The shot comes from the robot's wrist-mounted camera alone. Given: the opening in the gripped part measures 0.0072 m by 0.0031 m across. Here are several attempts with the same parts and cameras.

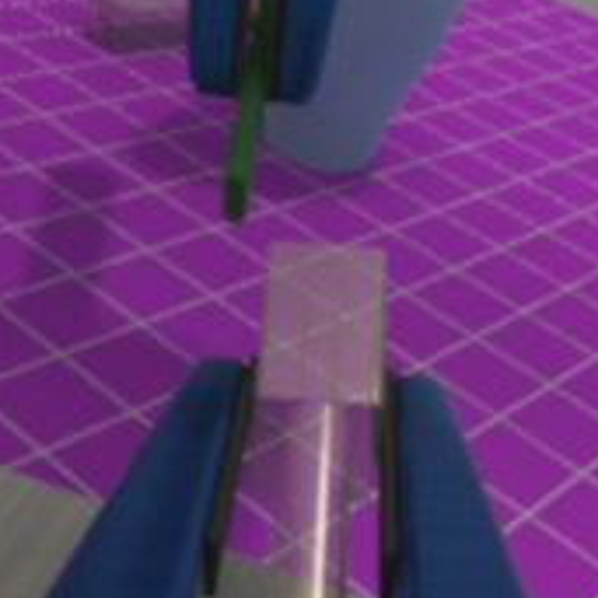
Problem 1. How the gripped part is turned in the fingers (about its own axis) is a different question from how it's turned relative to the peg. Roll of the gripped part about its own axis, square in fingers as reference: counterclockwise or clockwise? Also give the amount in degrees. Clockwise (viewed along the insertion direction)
0 degrees
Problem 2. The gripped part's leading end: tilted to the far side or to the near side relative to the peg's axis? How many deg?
Near side, 3 degrees
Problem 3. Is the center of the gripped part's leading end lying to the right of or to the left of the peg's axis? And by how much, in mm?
Right, 10.2 mm
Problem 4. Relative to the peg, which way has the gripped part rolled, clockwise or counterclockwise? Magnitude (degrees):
0 degrees
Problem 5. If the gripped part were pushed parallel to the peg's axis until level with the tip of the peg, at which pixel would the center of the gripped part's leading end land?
(331, 210)

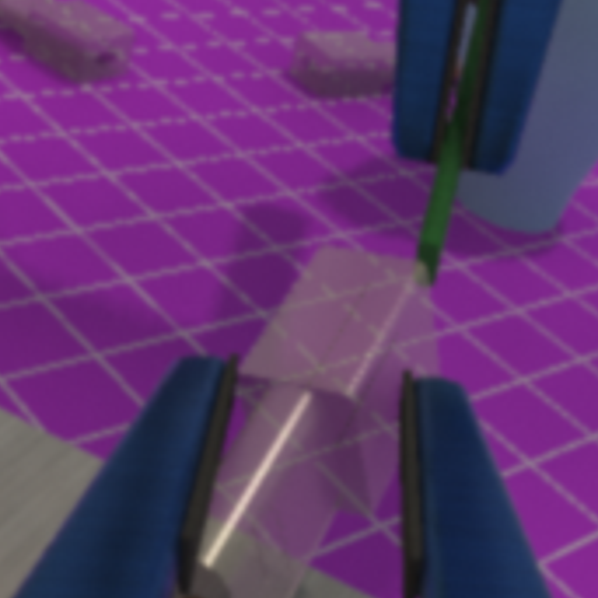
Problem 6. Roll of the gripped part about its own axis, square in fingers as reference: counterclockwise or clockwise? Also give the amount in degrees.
Counterclockwise, 13 degrees
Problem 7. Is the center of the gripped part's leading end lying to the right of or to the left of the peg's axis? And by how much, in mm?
Left, 3.2 mm
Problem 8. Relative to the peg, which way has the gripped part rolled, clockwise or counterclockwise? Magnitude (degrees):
Counterclockwise, 11 degrees
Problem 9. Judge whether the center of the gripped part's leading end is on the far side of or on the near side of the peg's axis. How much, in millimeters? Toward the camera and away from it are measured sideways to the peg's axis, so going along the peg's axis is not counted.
Near side, 4.1 mm
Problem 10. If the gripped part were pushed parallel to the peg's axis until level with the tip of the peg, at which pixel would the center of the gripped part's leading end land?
(403, 230)

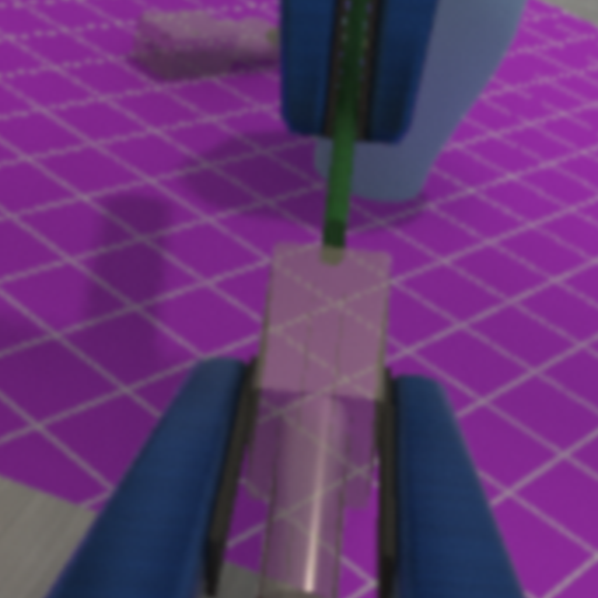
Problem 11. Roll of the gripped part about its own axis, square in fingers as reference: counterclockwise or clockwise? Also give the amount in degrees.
0 degrees
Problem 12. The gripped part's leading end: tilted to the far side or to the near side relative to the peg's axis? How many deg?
0 degrees
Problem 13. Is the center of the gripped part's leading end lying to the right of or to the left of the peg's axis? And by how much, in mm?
0.0 mm
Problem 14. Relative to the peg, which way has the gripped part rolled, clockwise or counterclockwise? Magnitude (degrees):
0 degrees
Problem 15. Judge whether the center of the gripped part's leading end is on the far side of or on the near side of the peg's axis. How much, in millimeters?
0.0 mm
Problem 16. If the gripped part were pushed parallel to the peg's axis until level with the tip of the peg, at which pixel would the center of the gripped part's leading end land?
(333, 242)

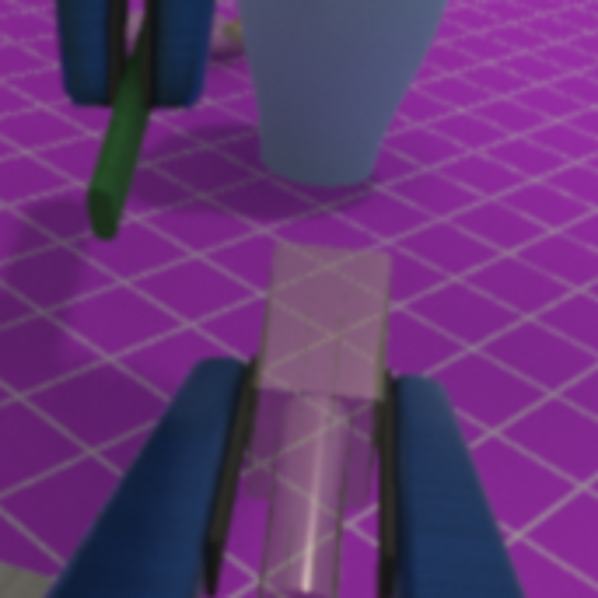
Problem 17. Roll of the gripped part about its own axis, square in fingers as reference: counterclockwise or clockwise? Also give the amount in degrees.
Clockwise, 1 degree
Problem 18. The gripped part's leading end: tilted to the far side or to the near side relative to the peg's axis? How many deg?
0 degrees
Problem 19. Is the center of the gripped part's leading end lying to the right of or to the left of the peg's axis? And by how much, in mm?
Right, 22.9 mm
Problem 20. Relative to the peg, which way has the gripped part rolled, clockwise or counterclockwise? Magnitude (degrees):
Clockwise, 7 degrees
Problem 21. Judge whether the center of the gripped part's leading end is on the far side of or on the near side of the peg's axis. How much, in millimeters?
Far side, 3.8 mm
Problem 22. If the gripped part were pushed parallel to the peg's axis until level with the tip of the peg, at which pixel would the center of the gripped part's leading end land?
(328, 285)

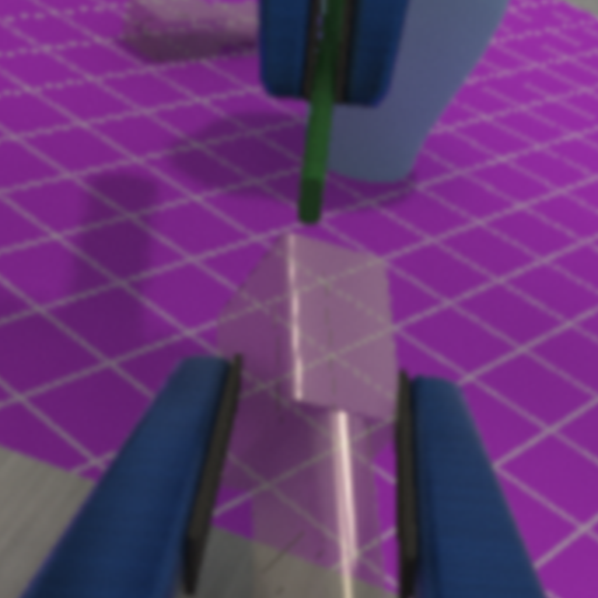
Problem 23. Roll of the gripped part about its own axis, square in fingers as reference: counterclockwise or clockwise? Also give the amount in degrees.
Clockwise, 25 degrees
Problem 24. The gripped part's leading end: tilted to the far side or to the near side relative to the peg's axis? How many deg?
Near side, 8 degrees
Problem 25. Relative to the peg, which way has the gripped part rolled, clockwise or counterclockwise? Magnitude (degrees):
Clockwise, 24 degrees
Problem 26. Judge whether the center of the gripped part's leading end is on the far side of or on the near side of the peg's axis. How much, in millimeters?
Far side, 1.9 mm
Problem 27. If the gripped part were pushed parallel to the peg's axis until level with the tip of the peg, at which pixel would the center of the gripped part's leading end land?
(308, 216)

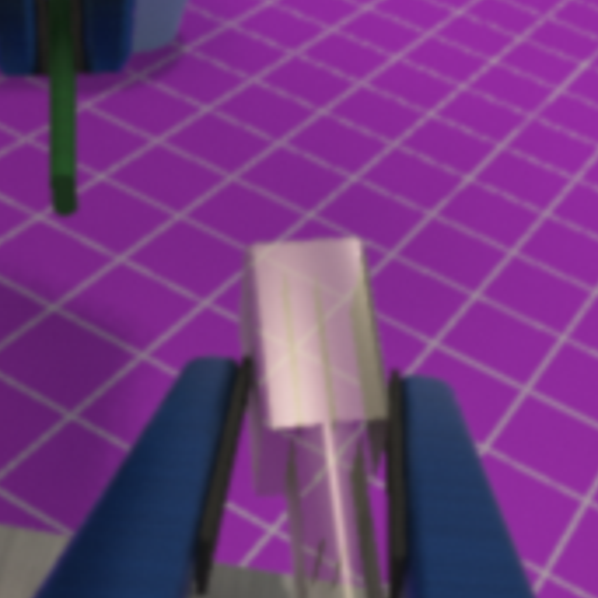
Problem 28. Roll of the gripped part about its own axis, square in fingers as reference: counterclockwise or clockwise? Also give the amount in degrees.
Clockwise, 2 degrees
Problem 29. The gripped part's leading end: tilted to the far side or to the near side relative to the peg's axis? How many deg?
Near side, 6 degrees
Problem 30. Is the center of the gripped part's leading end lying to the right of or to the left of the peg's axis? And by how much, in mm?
Right, 22.0 mm
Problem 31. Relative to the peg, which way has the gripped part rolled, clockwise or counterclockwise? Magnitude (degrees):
0 degrees
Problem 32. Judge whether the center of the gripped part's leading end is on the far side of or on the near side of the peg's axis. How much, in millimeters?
Far side, 0.8 mm
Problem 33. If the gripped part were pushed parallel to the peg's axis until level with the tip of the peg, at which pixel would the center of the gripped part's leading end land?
(285, 182)

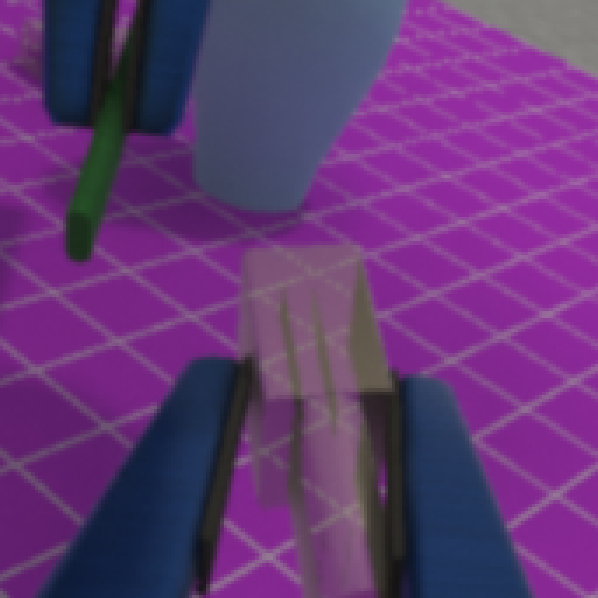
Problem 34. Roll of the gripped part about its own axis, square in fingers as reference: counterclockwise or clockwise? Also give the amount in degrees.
0 degrees
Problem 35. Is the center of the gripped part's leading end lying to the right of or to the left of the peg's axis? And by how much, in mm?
Right, 21.8 mm
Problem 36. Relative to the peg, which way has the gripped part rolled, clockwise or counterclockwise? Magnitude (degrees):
0 degrees
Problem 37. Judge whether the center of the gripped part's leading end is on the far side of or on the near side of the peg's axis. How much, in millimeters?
Far side, 0.9 mm
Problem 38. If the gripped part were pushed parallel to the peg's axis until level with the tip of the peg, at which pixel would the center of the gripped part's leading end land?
(297, 289)

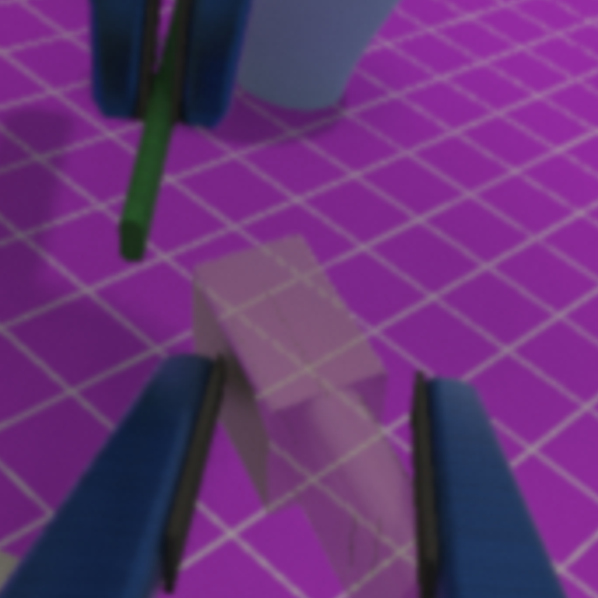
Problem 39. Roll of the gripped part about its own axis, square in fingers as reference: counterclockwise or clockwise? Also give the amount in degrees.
Counterclockwise, 1 degree
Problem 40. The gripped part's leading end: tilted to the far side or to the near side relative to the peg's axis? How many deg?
Far side, 10 degrees
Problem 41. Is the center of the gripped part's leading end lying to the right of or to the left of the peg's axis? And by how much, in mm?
Right, 12.1 mm
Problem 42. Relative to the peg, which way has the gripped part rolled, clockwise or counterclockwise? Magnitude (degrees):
0 degrees
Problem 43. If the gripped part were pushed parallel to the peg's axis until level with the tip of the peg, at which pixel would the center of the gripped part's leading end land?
(253, 255)
